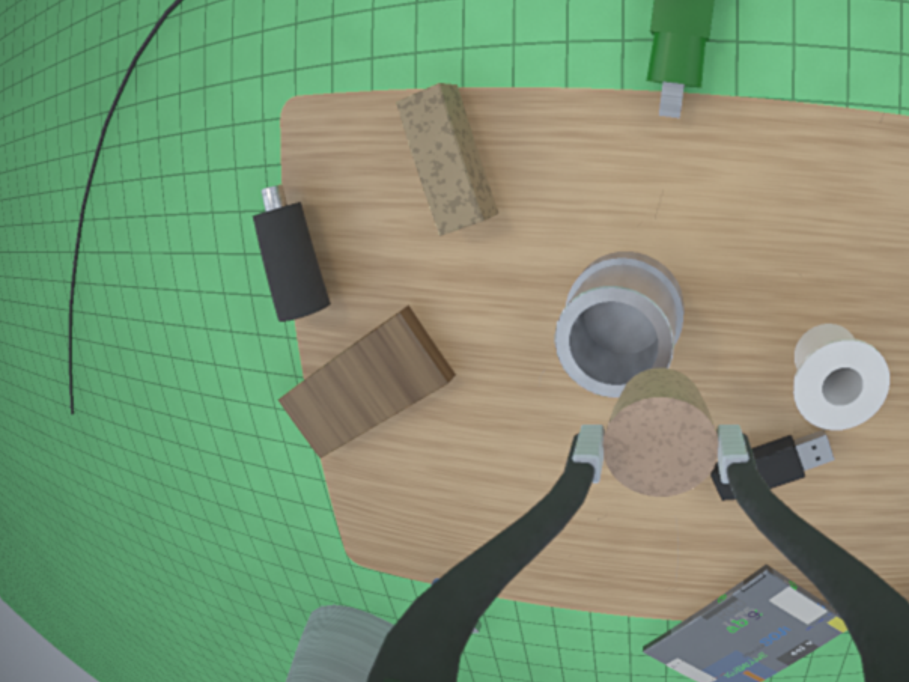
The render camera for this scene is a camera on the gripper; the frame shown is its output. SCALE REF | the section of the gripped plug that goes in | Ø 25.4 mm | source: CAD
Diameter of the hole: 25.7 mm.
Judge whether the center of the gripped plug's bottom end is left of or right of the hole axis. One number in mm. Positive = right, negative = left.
16.6

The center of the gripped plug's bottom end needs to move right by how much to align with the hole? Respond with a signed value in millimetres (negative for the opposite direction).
-16.6

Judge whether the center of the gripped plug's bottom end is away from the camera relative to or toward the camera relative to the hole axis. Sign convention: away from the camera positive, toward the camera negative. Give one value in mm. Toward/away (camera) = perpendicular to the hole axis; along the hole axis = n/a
8.9

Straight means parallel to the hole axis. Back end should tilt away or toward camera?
away

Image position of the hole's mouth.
(613, 344)

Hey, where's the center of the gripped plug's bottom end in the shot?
(660, 406)

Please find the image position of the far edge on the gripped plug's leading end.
(651, 441)

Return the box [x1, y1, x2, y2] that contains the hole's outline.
[569, 301, 658, 385]

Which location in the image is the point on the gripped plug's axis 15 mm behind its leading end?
(660, 432)

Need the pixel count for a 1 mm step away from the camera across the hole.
3.2

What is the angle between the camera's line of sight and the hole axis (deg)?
23.4°

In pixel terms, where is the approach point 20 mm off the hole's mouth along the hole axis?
(602, 374)

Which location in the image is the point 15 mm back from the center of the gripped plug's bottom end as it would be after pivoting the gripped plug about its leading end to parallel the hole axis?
(656, 434)

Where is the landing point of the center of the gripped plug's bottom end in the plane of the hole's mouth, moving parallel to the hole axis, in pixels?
(663, 385)
